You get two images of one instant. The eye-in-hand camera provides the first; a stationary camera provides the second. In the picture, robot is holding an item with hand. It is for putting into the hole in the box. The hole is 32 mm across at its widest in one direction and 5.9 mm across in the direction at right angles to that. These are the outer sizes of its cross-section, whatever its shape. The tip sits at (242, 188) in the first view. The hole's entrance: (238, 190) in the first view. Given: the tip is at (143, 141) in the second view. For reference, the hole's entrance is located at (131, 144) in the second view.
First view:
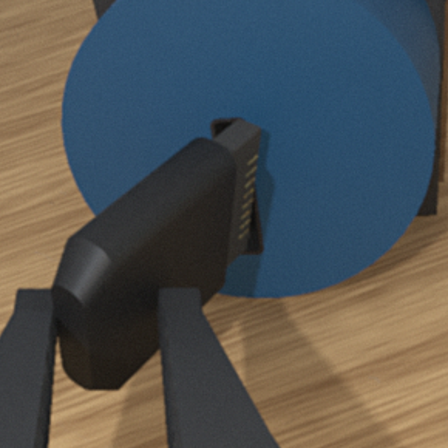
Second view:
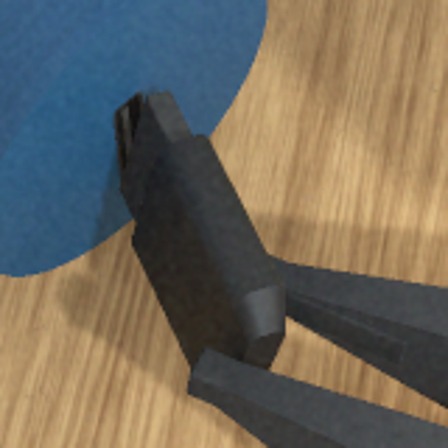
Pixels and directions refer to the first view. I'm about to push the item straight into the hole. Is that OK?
Not yet. Swing the item's rear end 19° right and 8° toward the camera, pivoting on its tip. Twist it 14° counterclockwise, as seen from its rear end. Shift the item 1 mm left and 2 mm away from the camera. Then push it straight in.
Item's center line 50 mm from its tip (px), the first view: (82, 332)
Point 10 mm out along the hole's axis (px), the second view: (167, 176)
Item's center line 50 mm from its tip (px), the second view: (249, 356)
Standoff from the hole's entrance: 2 mm
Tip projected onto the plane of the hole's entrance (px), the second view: (136, 134)
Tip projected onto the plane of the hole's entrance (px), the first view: (244, 182)
